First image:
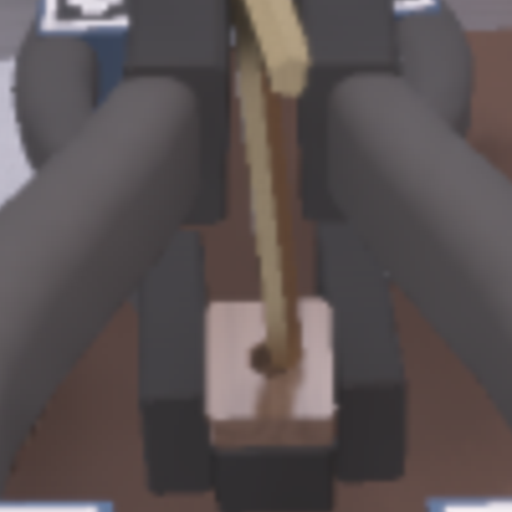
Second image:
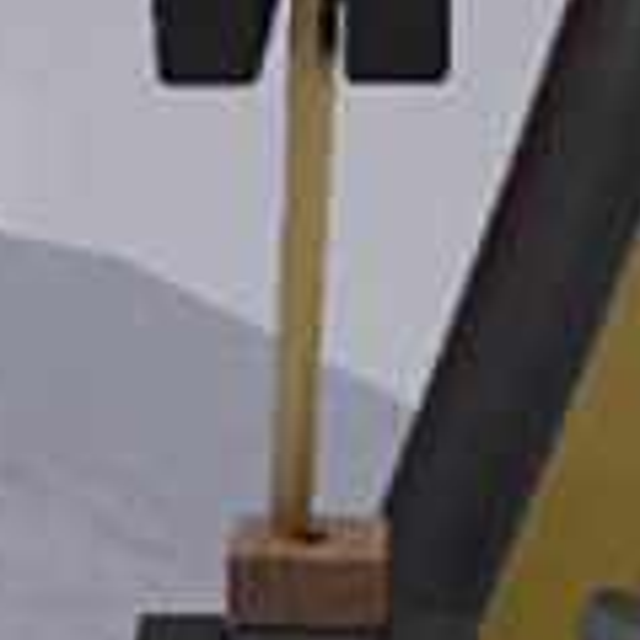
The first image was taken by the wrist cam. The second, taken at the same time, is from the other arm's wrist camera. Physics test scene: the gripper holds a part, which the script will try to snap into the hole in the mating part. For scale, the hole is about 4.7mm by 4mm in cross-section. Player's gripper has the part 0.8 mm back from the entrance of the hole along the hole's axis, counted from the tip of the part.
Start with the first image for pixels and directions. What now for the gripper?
Tilt the part's rear end 2 deg right and 9 deg closer to the camera, pivoting on its leading end. Roll it 12 deg clockwise, as seen from its rear end. Shift the part 1.8 mm left. Then push it straight in.
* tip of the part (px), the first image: [286, 356]
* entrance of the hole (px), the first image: [269, 357]
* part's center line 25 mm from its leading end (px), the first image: [269, 195]
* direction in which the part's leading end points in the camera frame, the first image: [0.09, 0.83, 0.55]
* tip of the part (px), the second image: [289, 526]
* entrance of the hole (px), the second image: [309, 536]
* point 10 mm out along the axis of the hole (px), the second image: [310, 428]
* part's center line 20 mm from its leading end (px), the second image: [299, 315]
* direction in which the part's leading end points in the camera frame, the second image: [-0.05, 0.90, 0.44]
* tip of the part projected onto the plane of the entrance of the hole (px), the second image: [289, 534]
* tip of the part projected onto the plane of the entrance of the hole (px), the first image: [286, 360]
